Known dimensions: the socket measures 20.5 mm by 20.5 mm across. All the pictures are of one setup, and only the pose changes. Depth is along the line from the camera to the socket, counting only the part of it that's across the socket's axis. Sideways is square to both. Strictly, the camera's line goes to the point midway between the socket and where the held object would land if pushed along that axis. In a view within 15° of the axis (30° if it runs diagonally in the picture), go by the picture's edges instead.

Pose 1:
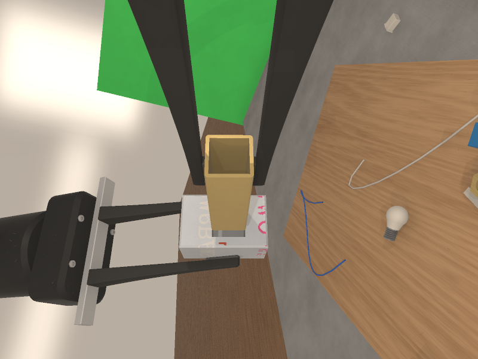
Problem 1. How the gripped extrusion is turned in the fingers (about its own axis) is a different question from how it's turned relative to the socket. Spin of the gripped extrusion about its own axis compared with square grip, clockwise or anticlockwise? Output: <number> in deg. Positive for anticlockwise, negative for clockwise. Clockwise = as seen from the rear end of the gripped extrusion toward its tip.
0
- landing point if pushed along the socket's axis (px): (228, 221)

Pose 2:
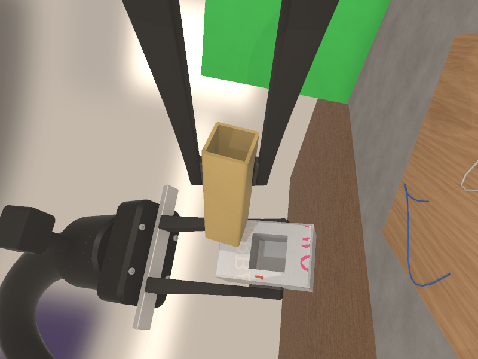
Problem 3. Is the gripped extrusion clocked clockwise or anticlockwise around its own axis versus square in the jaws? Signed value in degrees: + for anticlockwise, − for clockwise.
-18
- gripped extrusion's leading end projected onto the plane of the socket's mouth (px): (230, 230)

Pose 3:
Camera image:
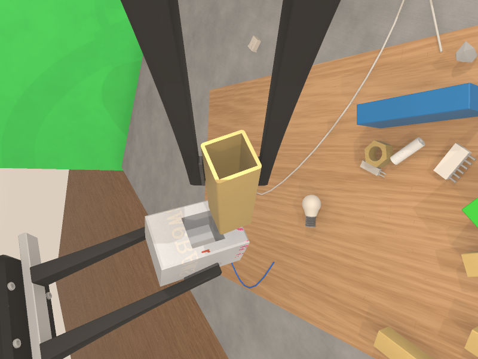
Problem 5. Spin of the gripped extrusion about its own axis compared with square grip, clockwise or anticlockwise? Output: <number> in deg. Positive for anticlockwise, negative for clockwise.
22
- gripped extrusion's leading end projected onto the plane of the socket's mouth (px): (227, 221)

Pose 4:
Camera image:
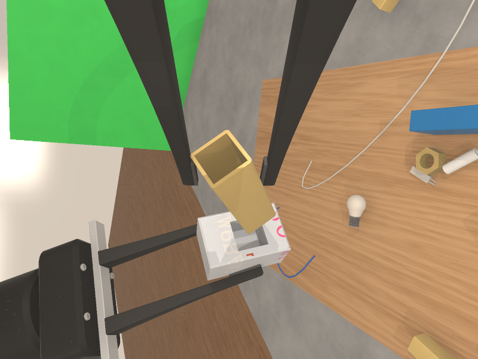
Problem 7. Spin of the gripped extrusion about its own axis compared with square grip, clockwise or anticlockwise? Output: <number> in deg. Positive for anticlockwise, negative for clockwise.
32
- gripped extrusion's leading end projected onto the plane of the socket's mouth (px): (246, 229)
